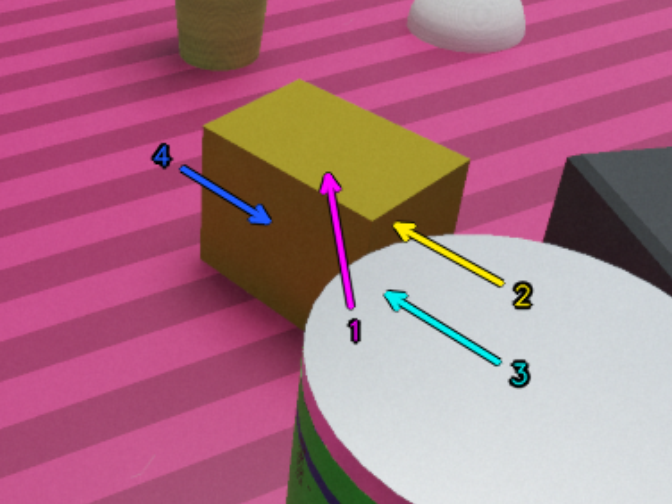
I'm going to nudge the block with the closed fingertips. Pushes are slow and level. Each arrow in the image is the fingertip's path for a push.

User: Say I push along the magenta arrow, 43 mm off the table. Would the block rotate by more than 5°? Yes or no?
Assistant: Yes
